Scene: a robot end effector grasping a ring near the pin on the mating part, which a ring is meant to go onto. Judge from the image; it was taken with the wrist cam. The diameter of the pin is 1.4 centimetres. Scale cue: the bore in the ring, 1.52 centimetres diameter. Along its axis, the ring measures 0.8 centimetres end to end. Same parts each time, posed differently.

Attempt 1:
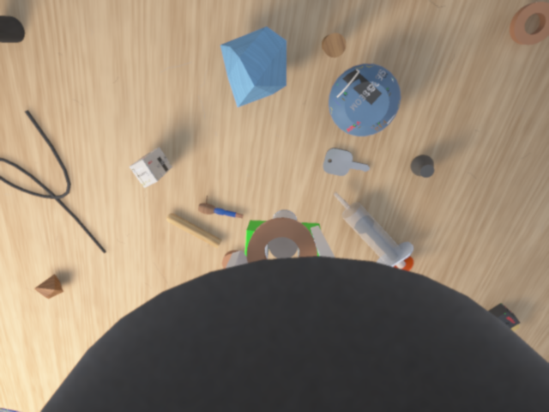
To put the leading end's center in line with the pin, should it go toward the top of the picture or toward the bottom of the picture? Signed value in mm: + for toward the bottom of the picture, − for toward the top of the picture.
-0.1

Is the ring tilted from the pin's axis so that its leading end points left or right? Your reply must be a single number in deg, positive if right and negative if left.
0

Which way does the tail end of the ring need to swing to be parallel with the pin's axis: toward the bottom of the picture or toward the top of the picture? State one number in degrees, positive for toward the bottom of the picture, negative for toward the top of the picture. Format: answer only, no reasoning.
0

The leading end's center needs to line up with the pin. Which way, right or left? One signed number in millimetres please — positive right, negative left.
0.4
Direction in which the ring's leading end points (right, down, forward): [0.04, -0.11, 0.99]

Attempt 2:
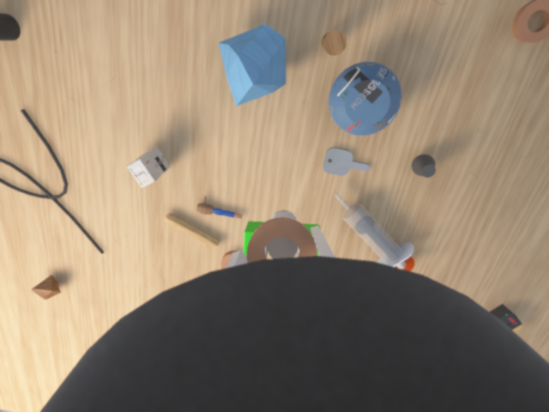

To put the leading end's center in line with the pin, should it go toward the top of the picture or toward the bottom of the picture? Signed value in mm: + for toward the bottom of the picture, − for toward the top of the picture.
0.0

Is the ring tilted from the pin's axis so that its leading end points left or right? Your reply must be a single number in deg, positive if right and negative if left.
0

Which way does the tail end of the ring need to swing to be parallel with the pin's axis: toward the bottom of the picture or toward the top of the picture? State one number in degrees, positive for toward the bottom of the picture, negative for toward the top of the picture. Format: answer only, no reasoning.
0

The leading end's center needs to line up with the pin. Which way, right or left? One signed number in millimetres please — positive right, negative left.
0.0
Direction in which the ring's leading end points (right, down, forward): [0.04, -0.11, 0.99]

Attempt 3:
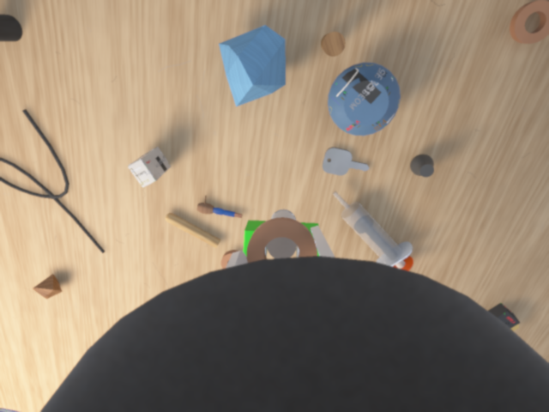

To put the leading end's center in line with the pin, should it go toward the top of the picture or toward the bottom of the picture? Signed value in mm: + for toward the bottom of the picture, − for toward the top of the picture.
-0.2

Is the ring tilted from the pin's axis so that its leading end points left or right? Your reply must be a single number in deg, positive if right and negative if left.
0

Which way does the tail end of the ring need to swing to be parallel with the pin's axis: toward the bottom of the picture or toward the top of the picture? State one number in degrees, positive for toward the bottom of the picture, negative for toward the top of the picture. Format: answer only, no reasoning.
0

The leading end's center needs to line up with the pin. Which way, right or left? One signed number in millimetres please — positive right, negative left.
-0.4
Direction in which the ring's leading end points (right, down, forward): [0.04, -0.11, 0.99]

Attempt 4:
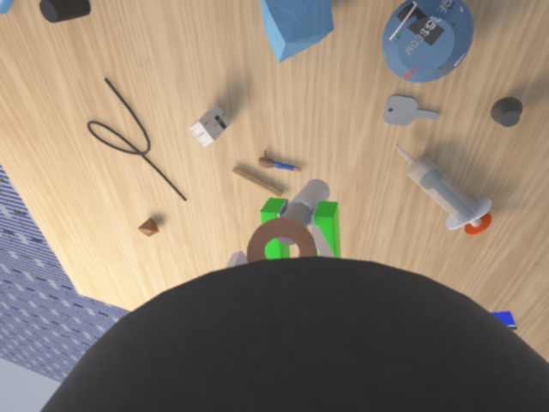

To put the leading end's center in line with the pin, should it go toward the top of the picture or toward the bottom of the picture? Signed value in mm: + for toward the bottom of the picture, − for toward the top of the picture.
-3.0

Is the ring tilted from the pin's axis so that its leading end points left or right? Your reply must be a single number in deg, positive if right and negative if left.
-16

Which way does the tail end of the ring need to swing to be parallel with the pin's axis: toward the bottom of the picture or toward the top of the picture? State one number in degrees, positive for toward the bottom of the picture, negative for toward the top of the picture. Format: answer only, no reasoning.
13

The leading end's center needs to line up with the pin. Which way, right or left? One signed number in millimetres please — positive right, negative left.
-1.8
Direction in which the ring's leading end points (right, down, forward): [0.04, -0.11, 0.99]
